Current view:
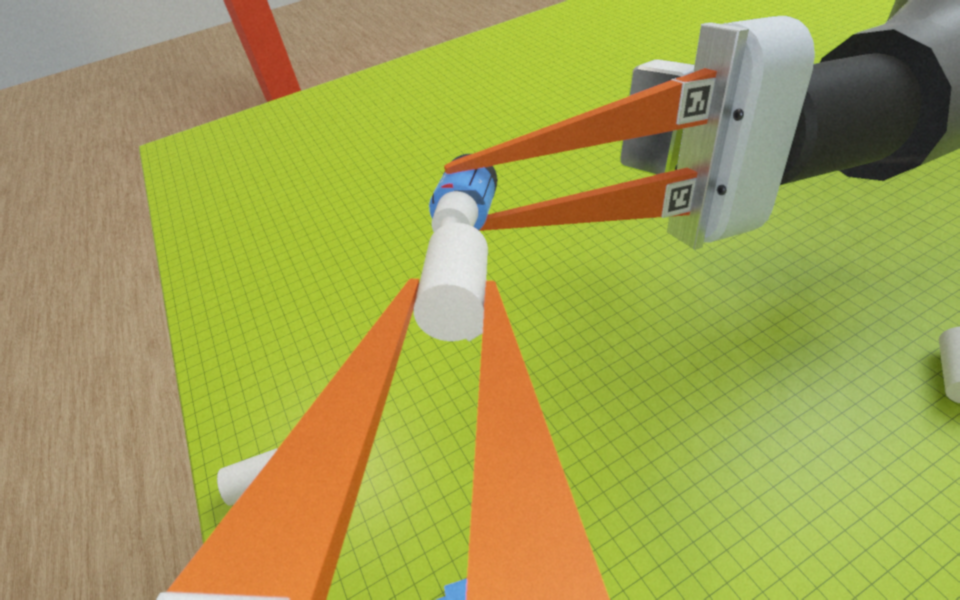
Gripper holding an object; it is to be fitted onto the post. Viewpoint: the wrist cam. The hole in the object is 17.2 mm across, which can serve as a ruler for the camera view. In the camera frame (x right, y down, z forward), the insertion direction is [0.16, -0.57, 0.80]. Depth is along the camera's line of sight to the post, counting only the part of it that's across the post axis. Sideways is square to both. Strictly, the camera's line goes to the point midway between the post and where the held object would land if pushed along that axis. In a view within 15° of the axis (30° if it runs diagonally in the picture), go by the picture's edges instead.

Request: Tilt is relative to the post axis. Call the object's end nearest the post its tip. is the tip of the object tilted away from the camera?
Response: yes

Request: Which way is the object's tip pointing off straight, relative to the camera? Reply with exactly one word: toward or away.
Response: away

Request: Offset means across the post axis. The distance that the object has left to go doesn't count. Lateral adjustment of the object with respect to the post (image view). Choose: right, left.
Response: Left

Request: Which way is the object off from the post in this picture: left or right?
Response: right

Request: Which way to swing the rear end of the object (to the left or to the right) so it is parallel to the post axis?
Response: left

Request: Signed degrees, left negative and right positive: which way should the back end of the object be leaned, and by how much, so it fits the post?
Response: -6.3°
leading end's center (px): (458, 249)
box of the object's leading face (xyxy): [428, 222, 487, 274]
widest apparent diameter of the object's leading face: 59 px
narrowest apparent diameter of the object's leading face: 51 px
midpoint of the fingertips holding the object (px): (452, 284)
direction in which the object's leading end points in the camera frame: [0.04, -0.58, 0.81]
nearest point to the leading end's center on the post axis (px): (444, 241)
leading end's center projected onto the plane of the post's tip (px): (459, 244)
